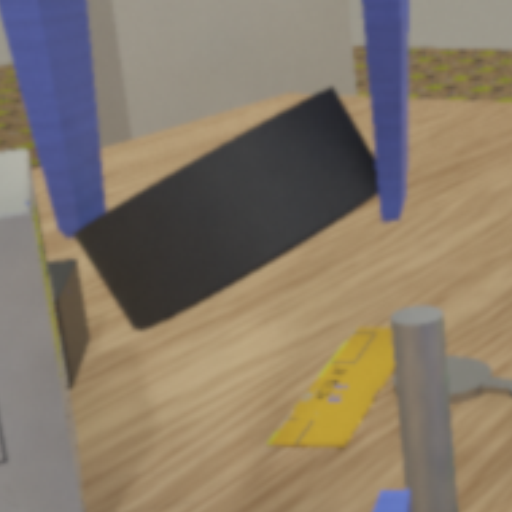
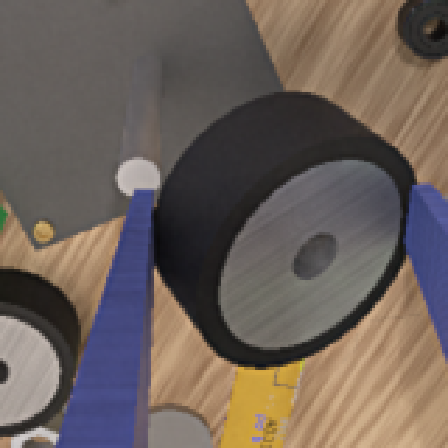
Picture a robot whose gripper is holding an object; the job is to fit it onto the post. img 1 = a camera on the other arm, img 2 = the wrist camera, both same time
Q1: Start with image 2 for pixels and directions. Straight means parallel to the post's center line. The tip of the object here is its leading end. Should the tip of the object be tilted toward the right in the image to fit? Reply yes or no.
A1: yes

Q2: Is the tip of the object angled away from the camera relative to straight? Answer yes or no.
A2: no

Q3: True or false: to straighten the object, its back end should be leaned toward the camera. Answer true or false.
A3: true

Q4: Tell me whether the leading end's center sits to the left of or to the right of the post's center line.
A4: right

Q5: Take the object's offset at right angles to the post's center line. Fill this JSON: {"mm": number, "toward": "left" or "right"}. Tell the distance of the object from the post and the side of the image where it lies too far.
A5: {"mm": 23.1, "toward": "right"}
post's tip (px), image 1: (416, 315)
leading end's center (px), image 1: (265, 256)
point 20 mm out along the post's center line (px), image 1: (407, 195)
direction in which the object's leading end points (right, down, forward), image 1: [0.49, 0.86, 0.15]
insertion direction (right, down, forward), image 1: [0.05, 0.95, 0.30]
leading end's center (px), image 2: (259, 200)
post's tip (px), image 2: (138, 178)
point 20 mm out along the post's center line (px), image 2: (133, 230)
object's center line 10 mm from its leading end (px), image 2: (289, 231)
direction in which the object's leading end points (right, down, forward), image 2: [-0.48, -0.37, 0.80]
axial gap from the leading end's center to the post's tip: 11.6 mm
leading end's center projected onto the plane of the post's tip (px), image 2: (254, 172)
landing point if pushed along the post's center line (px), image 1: (273, 325)
